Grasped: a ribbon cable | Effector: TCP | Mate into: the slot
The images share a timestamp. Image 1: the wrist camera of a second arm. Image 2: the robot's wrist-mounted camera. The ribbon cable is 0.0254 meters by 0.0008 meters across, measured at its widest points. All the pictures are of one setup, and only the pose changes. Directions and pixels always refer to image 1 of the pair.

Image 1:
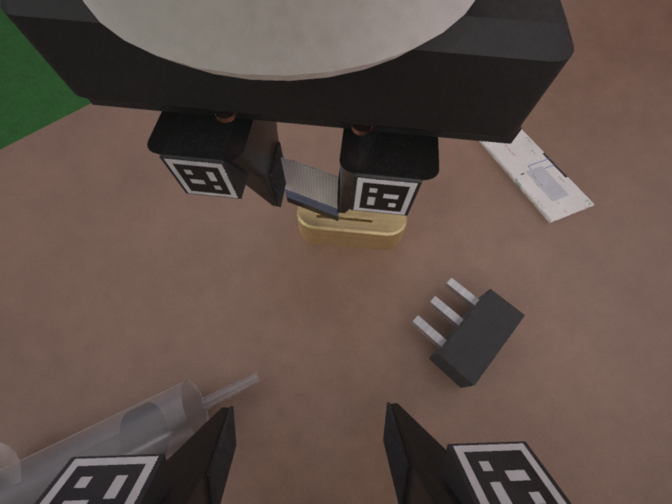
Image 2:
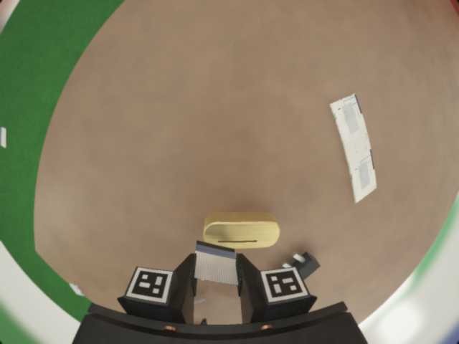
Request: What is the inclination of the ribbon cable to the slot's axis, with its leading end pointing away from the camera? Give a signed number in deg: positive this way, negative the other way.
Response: 3
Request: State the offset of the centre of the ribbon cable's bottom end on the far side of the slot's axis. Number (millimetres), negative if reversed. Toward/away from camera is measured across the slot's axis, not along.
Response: 2.1
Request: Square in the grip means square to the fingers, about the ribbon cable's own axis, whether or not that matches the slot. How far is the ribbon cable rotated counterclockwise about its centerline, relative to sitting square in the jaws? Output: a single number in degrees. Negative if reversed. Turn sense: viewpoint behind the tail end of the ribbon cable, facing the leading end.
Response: -17
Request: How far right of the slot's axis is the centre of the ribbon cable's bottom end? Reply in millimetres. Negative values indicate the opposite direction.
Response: -14.3
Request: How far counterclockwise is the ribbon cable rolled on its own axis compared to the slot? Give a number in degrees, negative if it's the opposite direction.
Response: -17
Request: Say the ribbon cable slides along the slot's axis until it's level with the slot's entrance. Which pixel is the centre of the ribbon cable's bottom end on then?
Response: [313, 215]
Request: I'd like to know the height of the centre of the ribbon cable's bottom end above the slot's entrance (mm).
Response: 3.6 mm

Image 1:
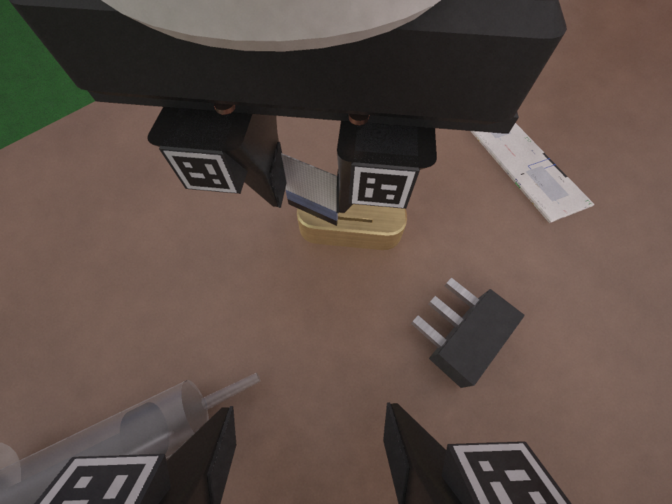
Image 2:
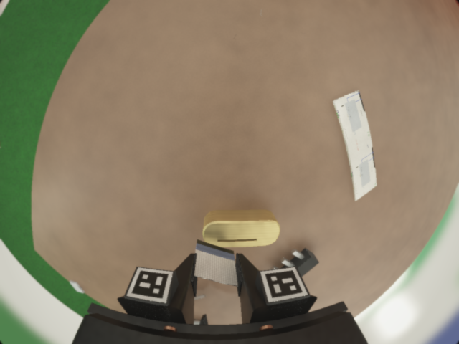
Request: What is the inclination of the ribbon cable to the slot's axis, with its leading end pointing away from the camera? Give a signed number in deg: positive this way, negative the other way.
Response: -2
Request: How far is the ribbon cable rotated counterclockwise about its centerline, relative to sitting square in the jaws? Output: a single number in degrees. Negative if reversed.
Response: -22
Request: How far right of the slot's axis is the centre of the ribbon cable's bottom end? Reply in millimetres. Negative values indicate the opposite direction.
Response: -14.5
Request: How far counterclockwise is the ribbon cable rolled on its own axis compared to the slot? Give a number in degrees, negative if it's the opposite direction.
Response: -22
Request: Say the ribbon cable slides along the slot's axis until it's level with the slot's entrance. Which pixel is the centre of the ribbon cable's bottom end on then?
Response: [312, 218]
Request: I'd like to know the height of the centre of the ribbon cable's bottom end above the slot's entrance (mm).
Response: 3.2 mm

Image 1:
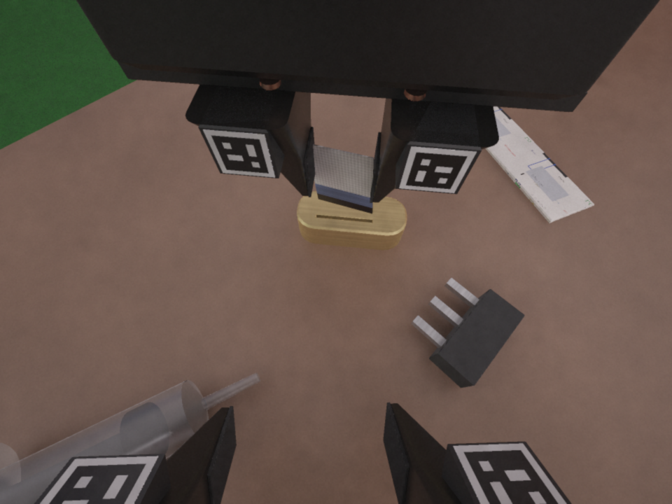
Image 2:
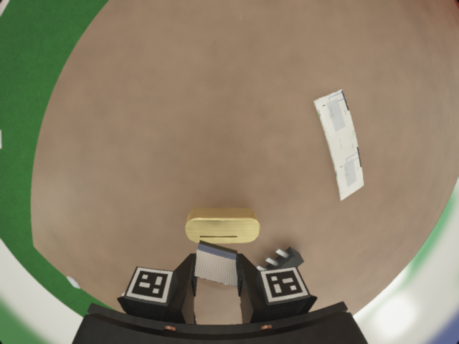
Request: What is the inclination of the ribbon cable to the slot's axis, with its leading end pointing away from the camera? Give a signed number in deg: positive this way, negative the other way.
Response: -3
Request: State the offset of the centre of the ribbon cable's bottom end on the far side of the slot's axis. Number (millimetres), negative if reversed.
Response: 0.1
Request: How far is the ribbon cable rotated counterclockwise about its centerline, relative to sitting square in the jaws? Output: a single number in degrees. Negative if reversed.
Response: -17
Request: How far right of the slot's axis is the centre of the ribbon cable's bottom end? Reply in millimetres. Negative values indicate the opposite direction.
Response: 0.0
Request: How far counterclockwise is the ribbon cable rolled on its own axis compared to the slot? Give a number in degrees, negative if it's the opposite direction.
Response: -17
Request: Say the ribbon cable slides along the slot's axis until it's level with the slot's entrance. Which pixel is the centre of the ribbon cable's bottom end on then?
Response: [344, 218]
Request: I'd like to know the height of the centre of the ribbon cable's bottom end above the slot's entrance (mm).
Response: 9.6 mm

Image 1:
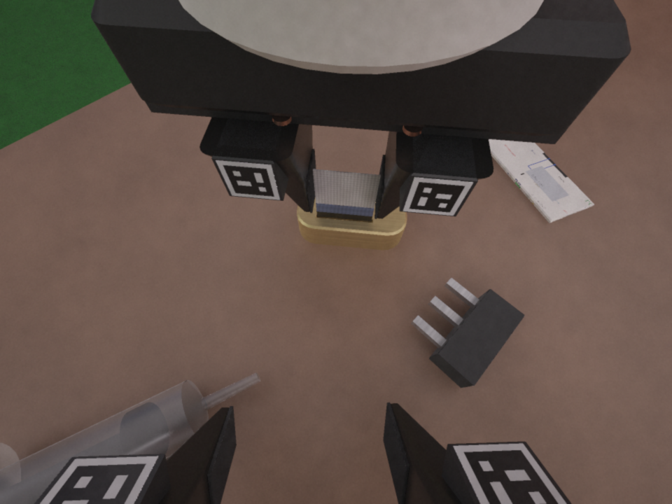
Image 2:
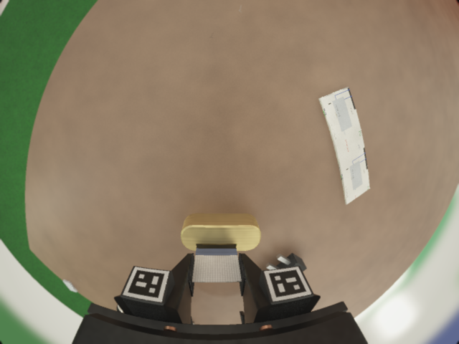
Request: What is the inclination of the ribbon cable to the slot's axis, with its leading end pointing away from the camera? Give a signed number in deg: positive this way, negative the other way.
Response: 0
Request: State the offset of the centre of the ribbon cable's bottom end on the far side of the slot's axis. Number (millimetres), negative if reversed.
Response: 0.0
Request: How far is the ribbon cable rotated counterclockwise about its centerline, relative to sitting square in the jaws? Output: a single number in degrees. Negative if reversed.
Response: 0
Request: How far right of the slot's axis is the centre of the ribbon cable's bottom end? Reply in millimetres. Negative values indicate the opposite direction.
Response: 0.0
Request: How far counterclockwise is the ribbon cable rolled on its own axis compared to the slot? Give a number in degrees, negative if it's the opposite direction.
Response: 0
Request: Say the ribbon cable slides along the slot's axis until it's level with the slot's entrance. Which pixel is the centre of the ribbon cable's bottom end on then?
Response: [344, 218]
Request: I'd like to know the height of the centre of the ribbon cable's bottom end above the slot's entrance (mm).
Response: 0.1 mm

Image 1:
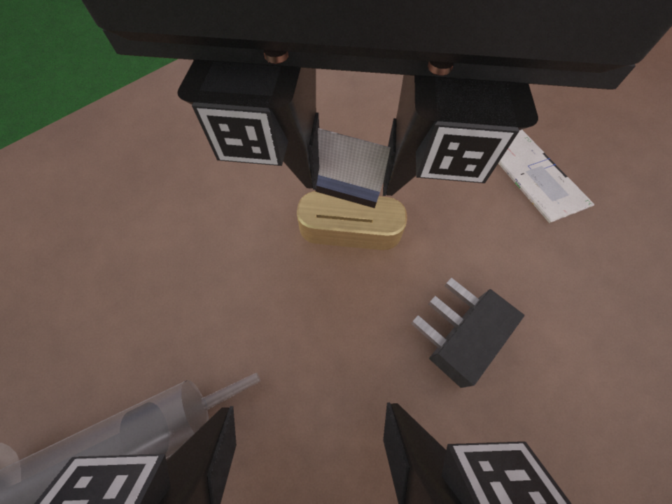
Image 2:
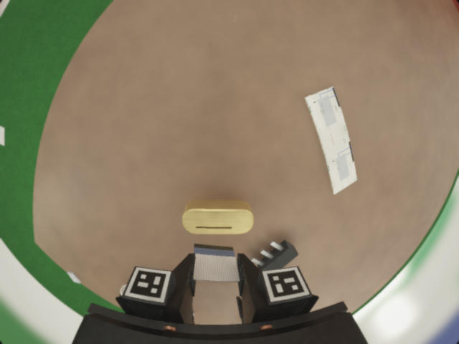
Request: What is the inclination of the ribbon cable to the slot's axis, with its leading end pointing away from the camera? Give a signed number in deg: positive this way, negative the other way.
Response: -3
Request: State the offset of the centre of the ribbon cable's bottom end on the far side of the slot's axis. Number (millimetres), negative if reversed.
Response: -2.4
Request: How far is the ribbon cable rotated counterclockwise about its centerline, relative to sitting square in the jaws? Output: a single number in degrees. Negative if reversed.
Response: -10
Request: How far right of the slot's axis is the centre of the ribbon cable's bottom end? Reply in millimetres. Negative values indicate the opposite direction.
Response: -0.1
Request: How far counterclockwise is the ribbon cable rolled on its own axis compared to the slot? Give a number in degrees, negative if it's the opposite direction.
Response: -10
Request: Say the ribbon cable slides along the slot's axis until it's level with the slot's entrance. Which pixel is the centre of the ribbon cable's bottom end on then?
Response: [343, 222]
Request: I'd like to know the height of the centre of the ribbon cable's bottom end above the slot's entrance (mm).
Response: 17.4 mm
